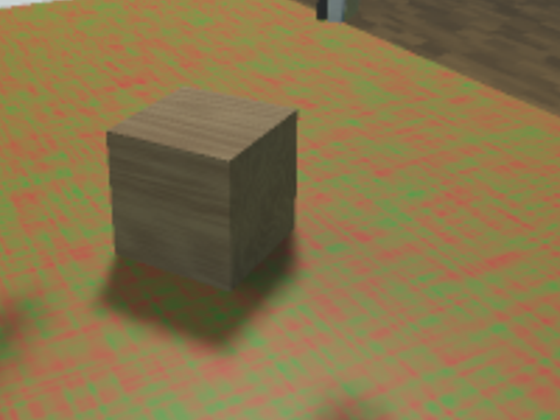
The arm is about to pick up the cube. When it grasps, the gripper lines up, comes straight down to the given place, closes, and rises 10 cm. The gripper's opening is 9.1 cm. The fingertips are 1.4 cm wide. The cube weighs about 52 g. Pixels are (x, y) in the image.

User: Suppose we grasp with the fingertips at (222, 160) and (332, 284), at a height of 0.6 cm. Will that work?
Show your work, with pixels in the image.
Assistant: Way in: clear.
The fingers overlap it by 3.9 cm from their tips.
They only catch its edge, so the first finger pushes it aside.
Answer: No
